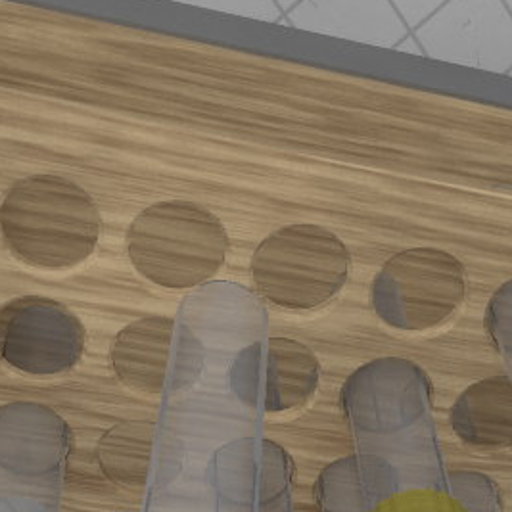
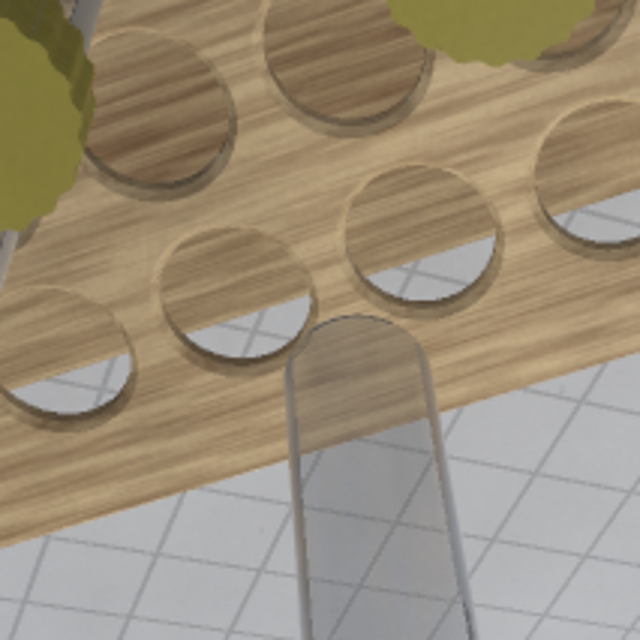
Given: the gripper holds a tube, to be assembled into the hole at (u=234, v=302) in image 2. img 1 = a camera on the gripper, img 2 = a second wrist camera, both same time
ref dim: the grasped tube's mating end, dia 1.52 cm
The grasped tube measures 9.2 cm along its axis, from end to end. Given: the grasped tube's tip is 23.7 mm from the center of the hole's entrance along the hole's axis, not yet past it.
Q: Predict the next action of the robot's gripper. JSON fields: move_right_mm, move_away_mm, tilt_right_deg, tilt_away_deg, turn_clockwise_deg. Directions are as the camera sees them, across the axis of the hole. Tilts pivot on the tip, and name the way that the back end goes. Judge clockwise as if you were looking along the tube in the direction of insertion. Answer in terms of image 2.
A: {"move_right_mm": -13.7, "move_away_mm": 5.9, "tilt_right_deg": -4, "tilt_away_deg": 2, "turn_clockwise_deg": 0}
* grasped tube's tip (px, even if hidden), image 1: [222, 321]
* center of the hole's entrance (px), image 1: [300, 274]
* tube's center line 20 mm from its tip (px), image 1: [215, 385]
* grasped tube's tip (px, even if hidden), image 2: [358, 379]
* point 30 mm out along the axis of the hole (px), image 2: [215, 444]
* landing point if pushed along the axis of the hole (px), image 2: [362, 270]
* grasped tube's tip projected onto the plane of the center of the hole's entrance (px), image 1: [219, 253]
